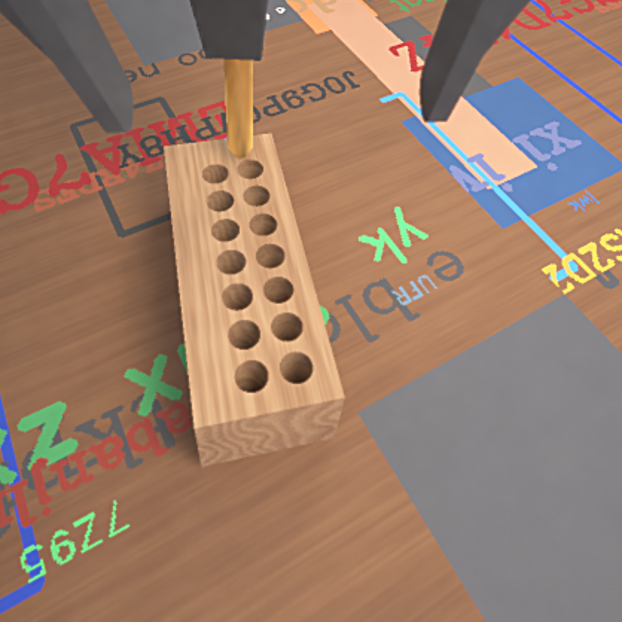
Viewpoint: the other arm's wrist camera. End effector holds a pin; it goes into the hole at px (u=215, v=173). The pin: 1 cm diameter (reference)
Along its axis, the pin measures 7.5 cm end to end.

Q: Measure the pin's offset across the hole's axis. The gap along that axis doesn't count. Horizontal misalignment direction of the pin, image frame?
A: right

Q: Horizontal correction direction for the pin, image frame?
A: left

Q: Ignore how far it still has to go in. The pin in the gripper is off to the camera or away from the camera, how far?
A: Away from the camera, 9.0 mm.

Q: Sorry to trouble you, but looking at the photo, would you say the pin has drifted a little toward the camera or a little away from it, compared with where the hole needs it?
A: away
